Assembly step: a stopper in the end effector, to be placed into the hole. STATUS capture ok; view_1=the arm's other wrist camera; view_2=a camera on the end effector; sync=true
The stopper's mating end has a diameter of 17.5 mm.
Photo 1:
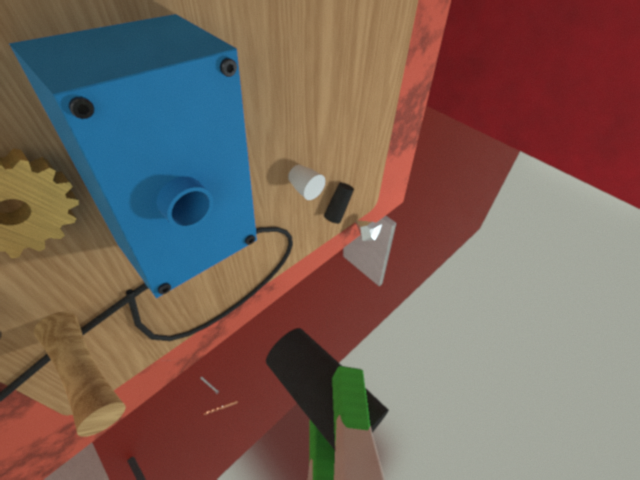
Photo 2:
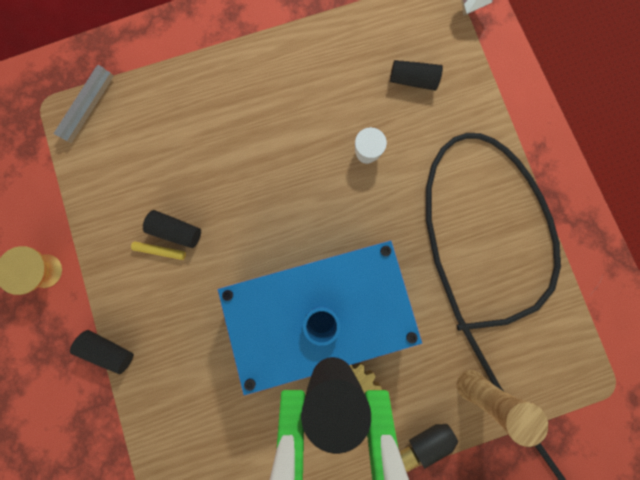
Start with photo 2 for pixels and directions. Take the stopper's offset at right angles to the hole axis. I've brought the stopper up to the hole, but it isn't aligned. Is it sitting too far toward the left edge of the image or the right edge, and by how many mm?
The right edge, 3.3 mm
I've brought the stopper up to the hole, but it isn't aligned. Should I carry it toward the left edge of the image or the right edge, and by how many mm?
The left edge, 3.3 mm
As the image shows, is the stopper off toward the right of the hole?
Yes
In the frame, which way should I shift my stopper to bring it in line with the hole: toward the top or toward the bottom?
top
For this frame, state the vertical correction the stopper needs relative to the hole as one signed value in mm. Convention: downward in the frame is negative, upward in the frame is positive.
+8.8 mm
